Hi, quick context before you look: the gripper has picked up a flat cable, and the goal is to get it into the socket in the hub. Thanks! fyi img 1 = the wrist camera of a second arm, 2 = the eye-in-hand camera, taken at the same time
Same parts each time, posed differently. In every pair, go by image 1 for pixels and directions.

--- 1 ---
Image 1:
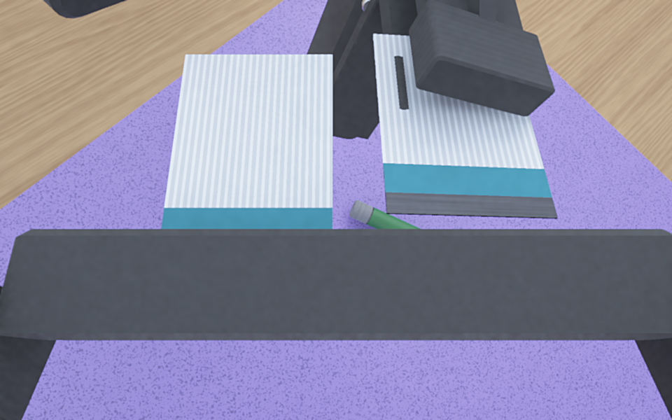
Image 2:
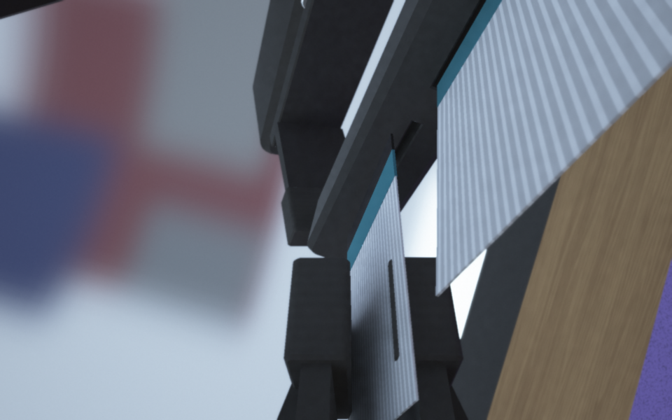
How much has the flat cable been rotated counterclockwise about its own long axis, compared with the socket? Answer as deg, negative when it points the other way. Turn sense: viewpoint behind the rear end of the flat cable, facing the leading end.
5
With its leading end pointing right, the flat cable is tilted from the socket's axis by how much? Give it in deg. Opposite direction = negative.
3
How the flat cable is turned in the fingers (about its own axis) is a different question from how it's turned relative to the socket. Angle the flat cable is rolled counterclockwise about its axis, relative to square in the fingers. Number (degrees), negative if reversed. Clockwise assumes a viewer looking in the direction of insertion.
-15
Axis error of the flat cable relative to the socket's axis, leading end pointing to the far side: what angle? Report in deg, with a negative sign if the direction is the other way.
-8
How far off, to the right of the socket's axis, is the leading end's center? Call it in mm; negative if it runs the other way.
1
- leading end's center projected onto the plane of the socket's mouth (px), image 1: [475, 236]
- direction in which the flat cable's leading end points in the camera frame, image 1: [0.01, 0.88, -0.47]

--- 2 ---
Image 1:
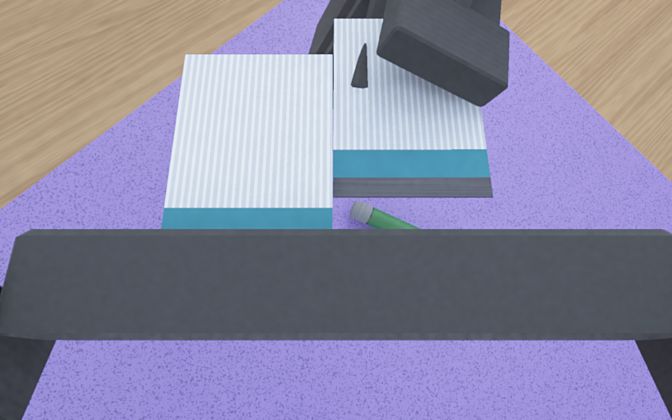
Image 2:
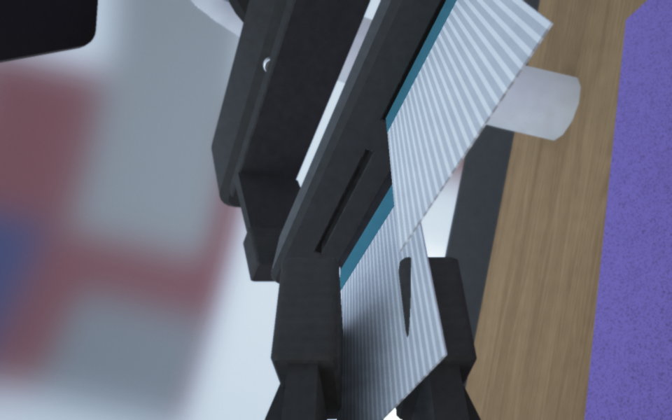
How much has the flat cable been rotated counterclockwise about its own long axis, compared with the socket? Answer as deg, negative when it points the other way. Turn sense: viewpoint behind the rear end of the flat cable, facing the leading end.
-1
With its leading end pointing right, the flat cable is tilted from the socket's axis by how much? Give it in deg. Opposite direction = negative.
0
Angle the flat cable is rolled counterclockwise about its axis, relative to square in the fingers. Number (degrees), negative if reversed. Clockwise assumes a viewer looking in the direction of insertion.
-25
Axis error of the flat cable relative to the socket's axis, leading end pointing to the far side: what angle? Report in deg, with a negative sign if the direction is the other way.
-2
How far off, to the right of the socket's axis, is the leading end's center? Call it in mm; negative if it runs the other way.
-9
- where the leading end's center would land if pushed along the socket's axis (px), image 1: [415, 245]
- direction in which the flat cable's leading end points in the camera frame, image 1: [-0.01, 0.93, -0.37]

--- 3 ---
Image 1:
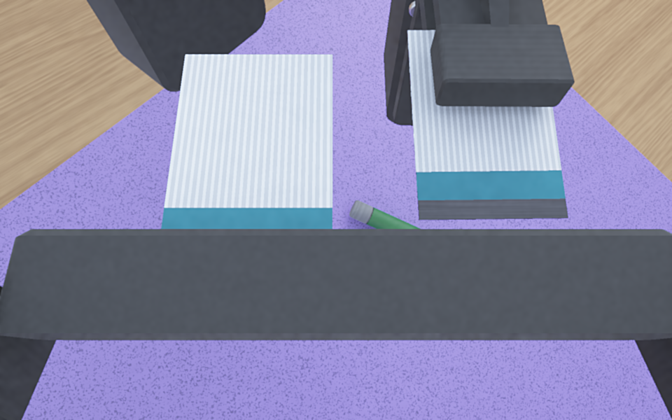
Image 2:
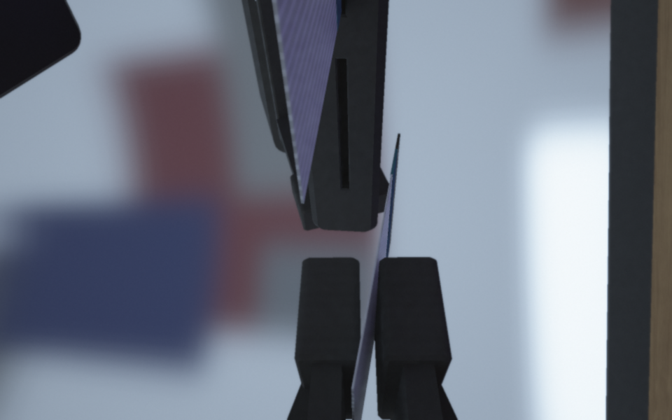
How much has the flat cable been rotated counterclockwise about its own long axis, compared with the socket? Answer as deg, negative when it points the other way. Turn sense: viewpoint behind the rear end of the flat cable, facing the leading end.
0
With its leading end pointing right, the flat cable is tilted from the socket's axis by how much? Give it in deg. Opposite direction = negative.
-1
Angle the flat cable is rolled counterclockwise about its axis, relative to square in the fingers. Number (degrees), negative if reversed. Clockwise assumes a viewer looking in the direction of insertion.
0
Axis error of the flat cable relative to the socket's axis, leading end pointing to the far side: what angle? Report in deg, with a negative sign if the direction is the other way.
6
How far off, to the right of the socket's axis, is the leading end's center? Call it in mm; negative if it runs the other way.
5
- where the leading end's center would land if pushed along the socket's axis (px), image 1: [498, 255]
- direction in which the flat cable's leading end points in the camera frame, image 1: [0.01, 0.97, -0.24]

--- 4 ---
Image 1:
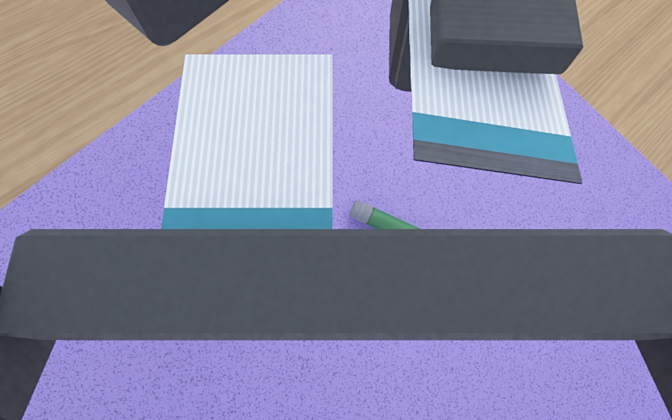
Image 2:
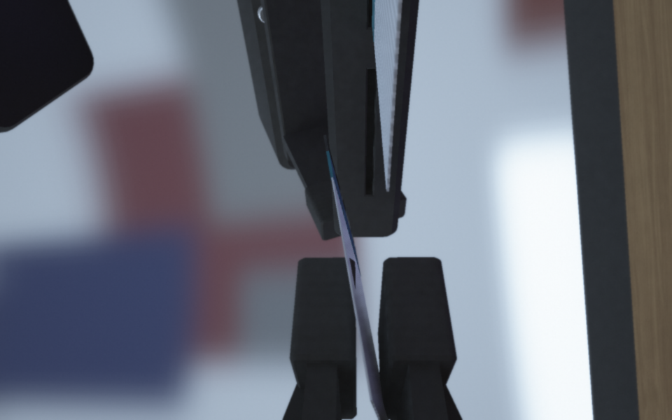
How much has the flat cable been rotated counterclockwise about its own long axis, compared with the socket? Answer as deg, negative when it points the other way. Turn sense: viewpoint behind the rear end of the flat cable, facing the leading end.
9
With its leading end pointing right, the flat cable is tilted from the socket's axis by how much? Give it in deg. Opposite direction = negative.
0
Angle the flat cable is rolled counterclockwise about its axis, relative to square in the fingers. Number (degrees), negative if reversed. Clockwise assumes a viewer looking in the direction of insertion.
8
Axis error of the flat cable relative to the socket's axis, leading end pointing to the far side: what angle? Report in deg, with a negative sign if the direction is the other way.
-9
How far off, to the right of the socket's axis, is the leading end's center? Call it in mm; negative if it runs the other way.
6
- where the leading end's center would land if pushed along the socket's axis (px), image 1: [507, 230]
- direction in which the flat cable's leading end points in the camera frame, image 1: [-0.06, 0.88, -0.48]

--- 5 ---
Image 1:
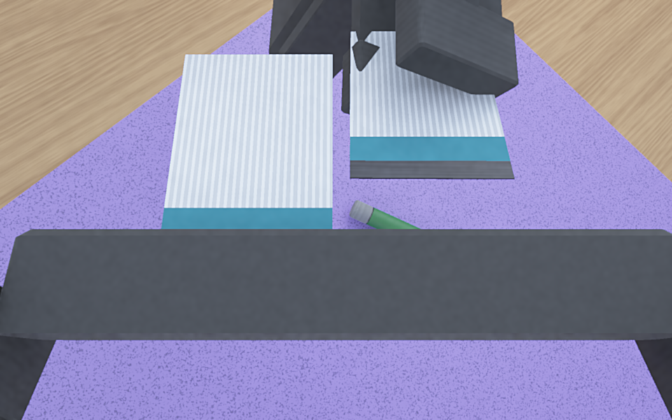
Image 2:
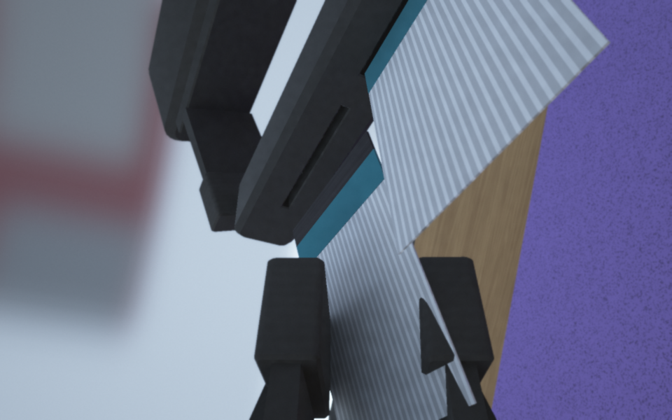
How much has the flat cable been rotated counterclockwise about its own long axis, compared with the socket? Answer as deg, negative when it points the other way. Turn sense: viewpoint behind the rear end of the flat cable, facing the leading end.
-2
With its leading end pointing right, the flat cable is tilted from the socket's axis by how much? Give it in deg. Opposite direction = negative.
2
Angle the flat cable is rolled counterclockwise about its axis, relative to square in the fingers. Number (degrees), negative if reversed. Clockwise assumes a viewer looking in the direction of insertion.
-32
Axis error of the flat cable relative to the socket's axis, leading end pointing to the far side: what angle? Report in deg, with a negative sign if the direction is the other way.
-13
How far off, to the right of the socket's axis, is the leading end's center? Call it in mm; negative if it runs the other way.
-5
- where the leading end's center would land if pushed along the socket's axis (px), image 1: [436, 241]
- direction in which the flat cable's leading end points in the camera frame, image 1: [-0.03, 0.84, -0.55]
